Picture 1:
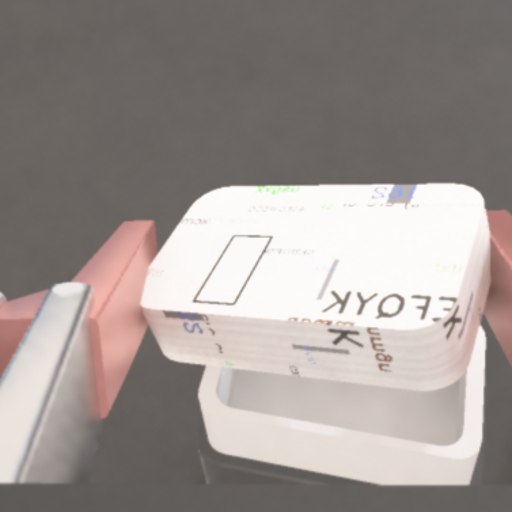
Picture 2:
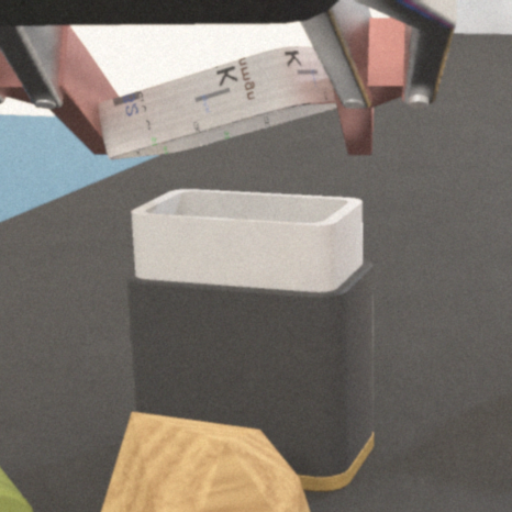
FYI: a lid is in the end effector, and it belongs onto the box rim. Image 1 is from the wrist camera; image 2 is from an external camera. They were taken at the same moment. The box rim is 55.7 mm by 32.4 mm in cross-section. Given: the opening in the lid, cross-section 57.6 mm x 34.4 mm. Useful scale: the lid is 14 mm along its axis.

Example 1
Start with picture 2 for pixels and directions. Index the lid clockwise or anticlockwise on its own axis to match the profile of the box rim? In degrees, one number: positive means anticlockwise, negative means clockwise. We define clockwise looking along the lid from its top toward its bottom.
8
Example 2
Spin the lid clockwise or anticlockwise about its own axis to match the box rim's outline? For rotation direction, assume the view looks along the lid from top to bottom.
anticlockwise
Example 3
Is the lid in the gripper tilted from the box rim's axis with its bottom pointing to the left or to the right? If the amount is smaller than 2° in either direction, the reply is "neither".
right
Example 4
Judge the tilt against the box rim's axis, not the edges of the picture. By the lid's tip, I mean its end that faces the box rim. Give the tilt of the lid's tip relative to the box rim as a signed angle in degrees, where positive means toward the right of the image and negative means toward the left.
+11°
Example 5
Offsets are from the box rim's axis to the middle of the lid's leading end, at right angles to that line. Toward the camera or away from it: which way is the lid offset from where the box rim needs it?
Away
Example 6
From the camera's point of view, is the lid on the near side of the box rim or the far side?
The far side.
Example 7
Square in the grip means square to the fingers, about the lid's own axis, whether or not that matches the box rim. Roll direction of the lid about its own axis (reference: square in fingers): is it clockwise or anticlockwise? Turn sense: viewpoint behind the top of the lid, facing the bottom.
clockwise
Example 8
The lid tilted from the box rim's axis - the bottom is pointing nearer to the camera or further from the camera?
nearer
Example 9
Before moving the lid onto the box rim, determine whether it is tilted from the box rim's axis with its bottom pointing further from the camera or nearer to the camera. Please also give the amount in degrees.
14° nearer
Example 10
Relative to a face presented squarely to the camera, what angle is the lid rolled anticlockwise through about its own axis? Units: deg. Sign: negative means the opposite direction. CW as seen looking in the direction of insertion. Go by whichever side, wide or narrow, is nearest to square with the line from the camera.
-31
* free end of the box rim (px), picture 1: (343, 363)
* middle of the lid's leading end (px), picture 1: (322, 302)
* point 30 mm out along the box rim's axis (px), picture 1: (345, 273)
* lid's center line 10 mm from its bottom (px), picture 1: (308, 263)
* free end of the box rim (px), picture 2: (248, 206)
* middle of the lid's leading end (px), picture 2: (230, 131)
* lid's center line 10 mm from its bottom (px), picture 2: (221, 93)
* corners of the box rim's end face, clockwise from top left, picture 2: (124, 214), (176, 188), (366, 198), (331, 226)
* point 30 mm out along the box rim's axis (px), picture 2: (244, 91)
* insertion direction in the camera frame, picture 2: [0.01, 0.95, 0.32]
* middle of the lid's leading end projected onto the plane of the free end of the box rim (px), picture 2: (233, 205)
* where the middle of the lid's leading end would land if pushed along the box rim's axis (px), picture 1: (322, 358)
